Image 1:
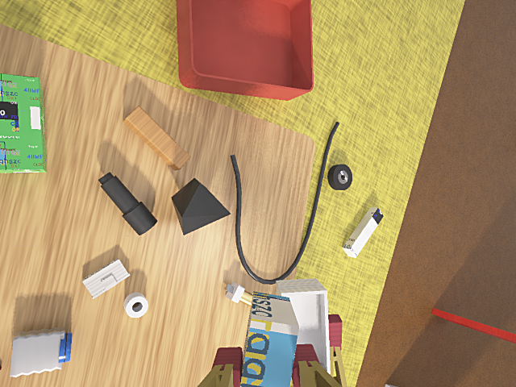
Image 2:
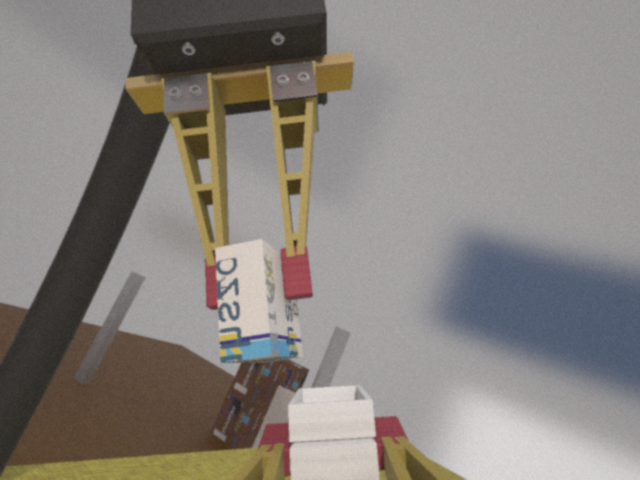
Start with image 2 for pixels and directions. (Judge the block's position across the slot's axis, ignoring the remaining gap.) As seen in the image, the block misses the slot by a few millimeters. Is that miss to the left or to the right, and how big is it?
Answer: To the left, 20.1 mm
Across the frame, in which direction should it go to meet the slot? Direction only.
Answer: right
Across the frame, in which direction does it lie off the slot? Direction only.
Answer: left
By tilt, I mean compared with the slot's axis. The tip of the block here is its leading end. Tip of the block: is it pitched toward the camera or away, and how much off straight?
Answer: Toward, 4°
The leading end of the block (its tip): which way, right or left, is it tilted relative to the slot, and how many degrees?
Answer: Right, 3°
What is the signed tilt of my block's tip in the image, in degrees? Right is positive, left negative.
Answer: 3°
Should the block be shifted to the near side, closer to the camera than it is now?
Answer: Yes
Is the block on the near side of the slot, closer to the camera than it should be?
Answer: No
